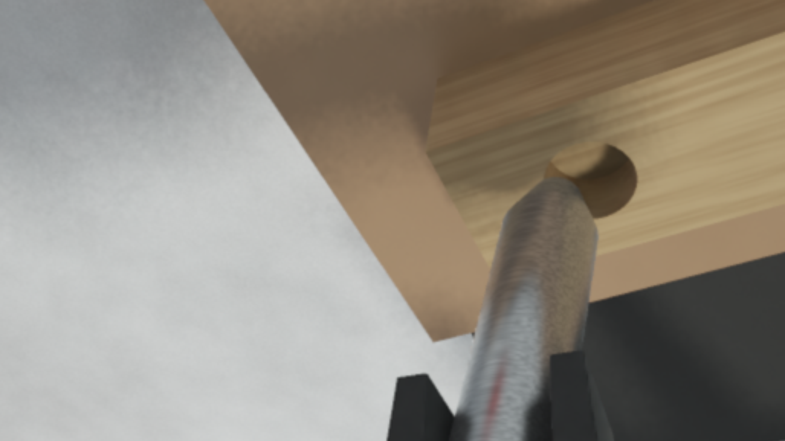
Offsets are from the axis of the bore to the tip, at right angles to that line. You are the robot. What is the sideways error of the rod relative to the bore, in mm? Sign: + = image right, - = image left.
-5.8 mm
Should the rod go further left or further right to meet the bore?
right
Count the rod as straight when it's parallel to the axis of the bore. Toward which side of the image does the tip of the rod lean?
Right
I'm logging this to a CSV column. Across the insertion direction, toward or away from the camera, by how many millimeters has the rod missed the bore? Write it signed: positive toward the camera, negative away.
4.1
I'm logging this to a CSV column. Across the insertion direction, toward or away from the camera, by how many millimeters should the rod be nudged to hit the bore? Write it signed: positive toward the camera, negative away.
-4.1
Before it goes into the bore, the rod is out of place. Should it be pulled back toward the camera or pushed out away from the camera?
Pushed out
